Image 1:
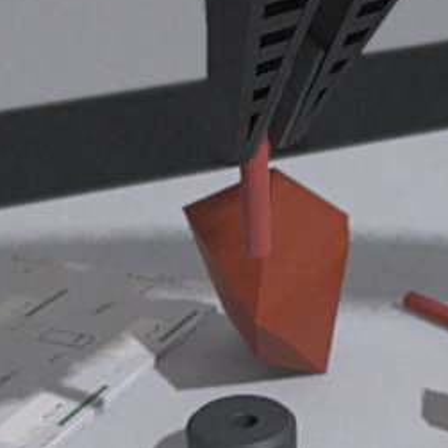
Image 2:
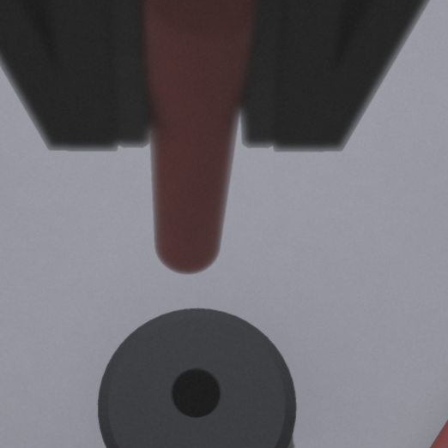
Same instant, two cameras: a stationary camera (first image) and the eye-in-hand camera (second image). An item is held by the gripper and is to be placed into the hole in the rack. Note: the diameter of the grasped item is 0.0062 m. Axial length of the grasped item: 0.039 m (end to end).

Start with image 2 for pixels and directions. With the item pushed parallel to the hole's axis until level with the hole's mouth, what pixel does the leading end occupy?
(197, 339)

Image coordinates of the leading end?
(187, 244)

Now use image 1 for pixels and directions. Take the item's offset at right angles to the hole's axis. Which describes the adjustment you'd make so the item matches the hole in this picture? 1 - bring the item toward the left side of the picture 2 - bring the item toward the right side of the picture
1

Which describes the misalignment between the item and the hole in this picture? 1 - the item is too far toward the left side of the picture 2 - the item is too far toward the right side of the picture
2

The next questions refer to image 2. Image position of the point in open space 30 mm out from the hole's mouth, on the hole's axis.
(190, 356)

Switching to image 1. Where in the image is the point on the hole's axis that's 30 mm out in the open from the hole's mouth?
(237, 311)

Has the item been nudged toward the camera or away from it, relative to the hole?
Toward it

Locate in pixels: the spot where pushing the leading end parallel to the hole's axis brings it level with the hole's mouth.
(266, 431)

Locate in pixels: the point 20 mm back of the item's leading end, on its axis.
(254, 165)

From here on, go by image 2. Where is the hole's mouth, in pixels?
(196, 393)

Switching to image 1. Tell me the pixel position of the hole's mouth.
(244, 420)

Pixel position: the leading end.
(257, 252)

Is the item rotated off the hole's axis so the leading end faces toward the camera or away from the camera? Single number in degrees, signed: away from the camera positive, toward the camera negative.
+5

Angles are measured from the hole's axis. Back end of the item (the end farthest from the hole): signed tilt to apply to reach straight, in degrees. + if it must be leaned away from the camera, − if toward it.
5°

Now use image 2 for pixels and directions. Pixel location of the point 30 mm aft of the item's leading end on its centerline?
(195, 80)

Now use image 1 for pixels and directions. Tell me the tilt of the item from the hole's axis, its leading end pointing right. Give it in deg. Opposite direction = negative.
-1

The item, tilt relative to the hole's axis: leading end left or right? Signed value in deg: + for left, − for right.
+1
